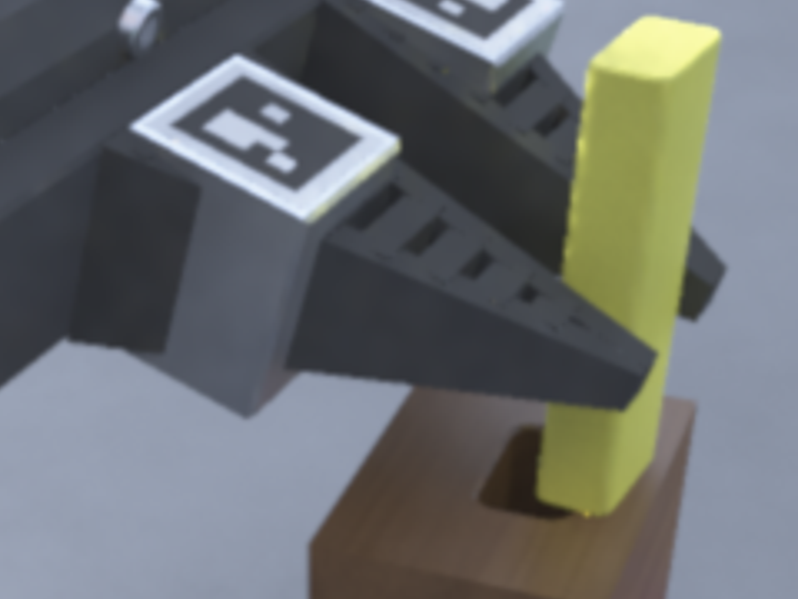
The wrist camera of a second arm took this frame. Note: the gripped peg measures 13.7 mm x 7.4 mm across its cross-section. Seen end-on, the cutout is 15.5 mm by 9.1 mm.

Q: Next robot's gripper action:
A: Twist the gripped peg 7° counterclockwise, as seen from its upper end. Move the gripped peg 5 mm left and 1 mm to the far side. Then slide it straight in.

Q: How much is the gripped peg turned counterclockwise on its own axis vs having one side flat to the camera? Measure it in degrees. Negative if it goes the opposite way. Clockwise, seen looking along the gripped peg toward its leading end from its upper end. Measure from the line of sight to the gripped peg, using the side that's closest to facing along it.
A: -17

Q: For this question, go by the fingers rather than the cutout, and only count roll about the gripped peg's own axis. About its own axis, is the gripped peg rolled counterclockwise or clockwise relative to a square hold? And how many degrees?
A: 0°

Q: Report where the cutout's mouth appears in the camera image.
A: (540, 470)

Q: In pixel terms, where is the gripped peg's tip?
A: (595, 477)

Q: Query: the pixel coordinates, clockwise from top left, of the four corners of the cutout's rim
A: (517, 422), (606, 439), (565, 521), (471, 502)

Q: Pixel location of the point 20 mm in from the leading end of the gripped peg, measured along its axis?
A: (623, 280)

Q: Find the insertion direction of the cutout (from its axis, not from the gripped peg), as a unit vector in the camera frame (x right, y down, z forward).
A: [0.00, 0.75, 0.67]

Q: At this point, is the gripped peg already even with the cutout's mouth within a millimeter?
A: Yes

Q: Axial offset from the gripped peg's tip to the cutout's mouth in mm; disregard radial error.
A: 0 mm

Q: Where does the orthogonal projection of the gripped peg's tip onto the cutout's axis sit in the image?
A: (540, 466)

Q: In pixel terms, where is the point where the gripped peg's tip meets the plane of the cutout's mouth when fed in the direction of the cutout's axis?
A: (594, 480)

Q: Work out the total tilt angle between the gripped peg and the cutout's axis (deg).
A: 2°
